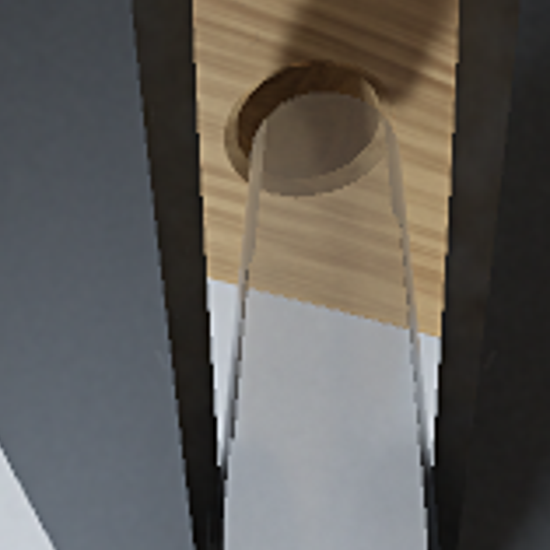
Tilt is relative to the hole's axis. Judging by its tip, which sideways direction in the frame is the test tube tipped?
Right
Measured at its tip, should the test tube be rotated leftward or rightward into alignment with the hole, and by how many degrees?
Leftward, 8°
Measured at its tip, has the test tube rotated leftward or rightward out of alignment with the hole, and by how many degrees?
Rightward, 8°
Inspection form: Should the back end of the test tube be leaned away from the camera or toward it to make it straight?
The back end should be leaned 14° away from the camera.
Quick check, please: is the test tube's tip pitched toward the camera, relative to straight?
No
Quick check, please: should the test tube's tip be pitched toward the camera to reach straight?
Yes
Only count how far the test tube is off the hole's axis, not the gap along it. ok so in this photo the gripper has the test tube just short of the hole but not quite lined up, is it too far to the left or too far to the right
too far to the right
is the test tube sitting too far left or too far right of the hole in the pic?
too far right
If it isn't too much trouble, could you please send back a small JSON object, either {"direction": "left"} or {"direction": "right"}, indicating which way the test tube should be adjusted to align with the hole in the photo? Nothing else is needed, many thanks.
{"direction": "left"}
